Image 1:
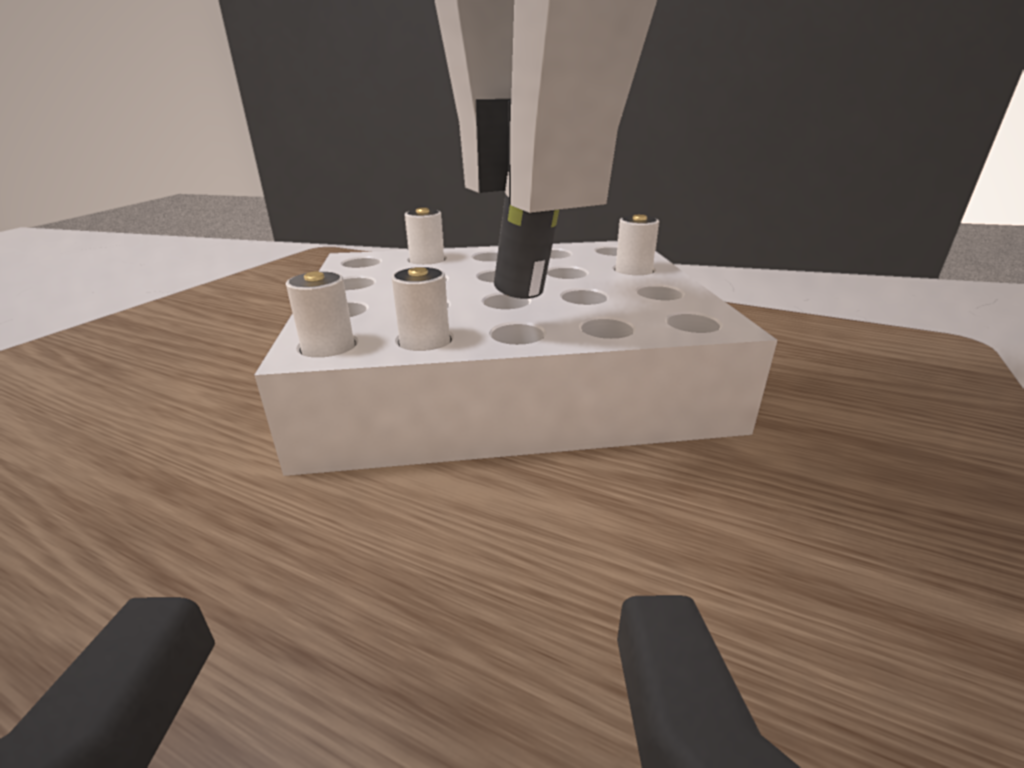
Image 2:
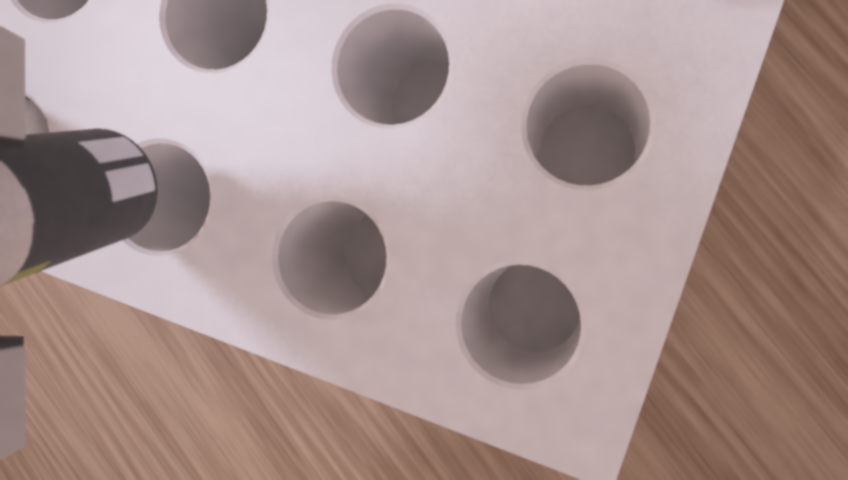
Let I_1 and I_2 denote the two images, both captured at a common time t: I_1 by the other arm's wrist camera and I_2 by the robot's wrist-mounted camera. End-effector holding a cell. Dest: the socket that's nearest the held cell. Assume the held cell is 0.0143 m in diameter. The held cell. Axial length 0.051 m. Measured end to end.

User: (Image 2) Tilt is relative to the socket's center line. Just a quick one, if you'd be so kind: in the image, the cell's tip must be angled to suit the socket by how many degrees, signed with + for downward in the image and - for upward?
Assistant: +11°

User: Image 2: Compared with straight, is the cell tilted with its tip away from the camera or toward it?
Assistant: It's tilted with its tip away from the camera.

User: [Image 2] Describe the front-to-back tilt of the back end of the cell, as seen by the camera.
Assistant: Leaning toward the camera

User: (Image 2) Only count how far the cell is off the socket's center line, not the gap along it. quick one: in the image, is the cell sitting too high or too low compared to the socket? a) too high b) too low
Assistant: a

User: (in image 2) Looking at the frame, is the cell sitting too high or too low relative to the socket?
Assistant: Too high
